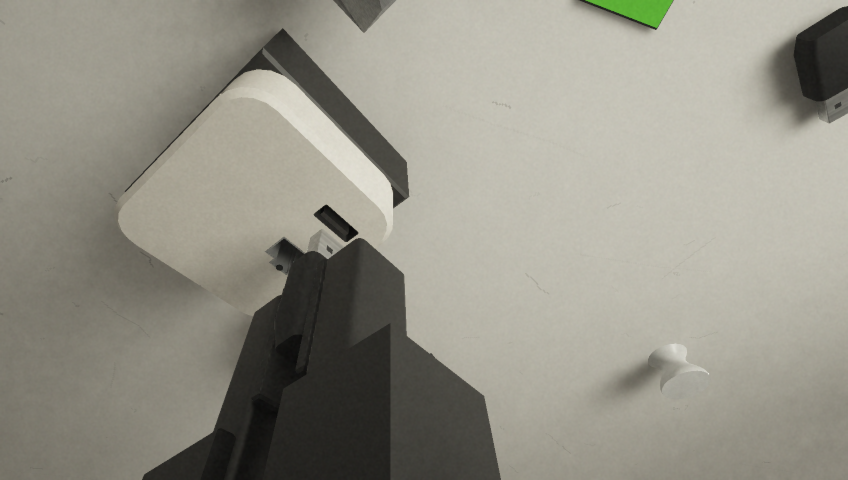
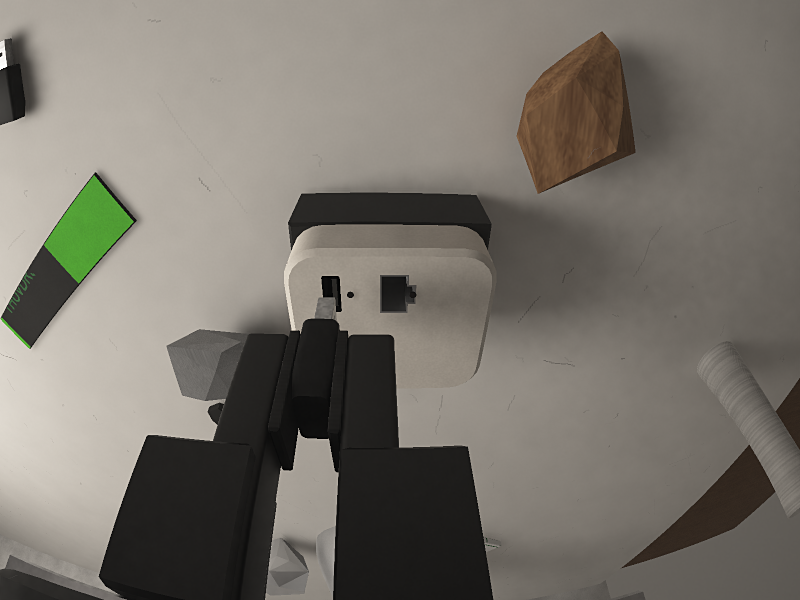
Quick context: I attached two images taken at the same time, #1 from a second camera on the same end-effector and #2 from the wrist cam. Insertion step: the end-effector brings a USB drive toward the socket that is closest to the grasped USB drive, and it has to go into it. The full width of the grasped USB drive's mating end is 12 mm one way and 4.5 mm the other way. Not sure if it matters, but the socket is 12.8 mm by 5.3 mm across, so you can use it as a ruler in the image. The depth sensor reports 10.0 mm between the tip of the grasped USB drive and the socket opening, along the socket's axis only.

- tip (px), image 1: [333, 246]
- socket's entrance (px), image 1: [336, 224]
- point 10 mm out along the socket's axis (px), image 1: [332, 246]
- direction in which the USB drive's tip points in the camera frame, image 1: [-0.05, -0.58, 0.81]
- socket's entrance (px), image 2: [331, 294]
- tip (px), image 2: [328, 315]
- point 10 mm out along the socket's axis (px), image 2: [328, 315]
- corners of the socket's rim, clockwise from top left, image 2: [320, 275], [339, 275], [341, 312], [324, 312]
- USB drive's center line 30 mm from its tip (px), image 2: [315, 400]
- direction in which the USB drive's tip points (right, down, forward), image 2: [-0.05, -0.58, 0.81]
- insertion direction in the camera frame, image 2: [-0.05, -0.58, 0.81]
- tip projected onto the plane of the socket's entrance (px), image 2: [331, 293]
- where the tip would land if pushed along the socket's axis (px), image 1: [337, 224]
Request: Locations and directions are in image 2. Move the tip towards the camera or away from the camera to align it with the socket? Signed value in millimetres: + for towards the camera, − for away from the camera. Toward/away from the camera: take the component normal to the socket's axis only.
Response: 0
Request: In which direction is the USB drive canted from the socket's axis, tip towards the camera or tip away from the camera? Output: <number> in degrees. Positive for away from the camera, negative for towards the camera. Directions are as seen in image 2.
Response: 0.1
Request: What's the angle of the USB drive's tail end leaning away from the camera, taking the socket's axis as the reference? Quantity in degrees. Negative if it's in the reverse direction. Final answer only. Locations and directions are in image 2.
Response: -0.1
